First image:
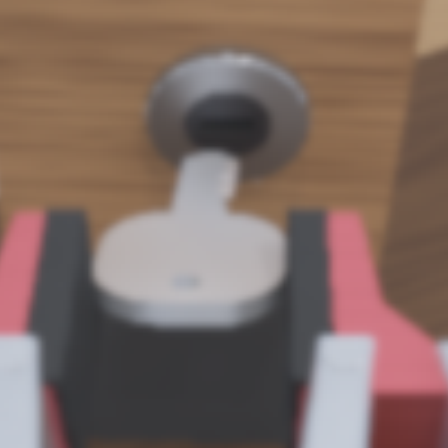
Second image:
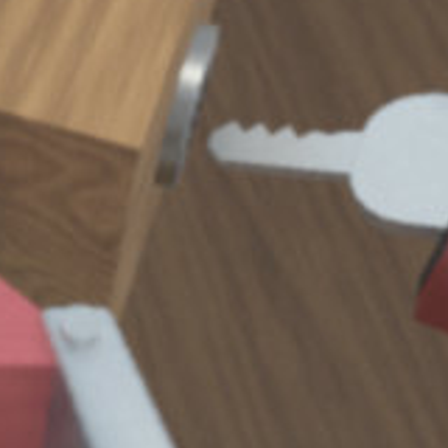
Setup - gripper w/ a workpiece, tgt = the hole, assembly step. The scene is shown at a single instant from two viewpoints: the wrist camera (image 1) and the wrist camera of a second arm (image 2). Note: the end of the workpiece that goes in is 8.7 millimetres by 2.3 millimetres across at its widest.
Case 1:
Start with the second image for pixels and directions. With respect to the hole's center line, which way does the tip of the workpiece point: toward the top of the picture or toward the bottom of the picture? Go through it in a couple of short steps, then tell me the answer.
Tip at (211,143)
30 mm back along its center line: (400,161)
If it were straight, that would be at (395,192)
The difference has a component of 31.8 px toward the top of the picture
At about 6.4 px/mm, that's 31.8 / 6.4 = 5.0 mm
Its rear end leans asin(5.0 / 30) = 10° that way, so its tip points toward the bottom of the picture
Answer: Down

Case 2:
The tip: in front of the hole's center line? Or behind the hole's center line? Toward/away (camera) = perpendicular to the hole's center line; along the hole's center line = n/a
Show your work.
The second image: tip at (211,143), hole at (197,109)
The first image: tip at (212,158), hole at (227,125)
Let g be the gap along the axis, d the offset away from the second image's camera, and s the offset downward in the second image
s ≈ 4.8 mm
In the second image it looks 3.7 mm out along the axis: 1.0 g + 0.04 d = 3.7
In the first image it looks -2.4 mm across the axis (right is positive): 0.67 d - 0.74 s = -2.4
Solving: g = 3.6 mm, d = 1.7 mm
Answer: Behind

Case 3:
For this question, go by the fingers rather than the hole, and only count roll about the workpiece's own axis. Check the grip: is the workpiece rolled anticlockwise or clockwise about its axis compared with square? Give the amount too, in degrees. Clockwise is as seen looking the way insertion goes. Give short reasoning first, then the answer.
Across its tip, its midline runs from (209,148) to (213,137)
Square in the fingers, that would run from (209,148) to (213,137)
So it's rolled about 0°
Answer: 0°

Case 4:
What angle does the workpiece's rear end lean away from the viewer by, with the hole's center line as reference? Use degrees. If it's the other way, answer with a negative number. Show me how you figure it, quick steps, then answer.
If it were straight, the workpiece would be seen about 89° from end-on
It's seen about 73° from end-on
Its rear end leans 89 - 73 = 16° toward the viewer, so its tip points away from the viewer
Answer: -16

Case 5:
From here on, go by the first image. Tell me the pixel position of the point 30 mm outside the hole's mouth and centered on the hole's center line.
(224,255)

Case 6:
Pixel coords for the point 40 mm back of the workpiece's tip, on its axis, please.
(189,276)

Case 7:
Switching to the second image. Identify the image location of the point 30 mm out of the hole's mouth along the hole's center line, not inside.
(382,158)

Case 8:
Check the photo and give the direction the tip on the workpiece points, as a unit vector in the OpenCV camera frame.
[-0.85, -0.12, 0.51]

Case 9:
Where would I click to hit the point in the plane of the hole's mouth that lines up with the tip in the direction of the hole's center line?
(190,137)

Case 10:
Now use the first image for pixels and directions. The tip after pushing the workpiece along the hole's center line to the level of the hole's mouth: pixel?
(213,144)
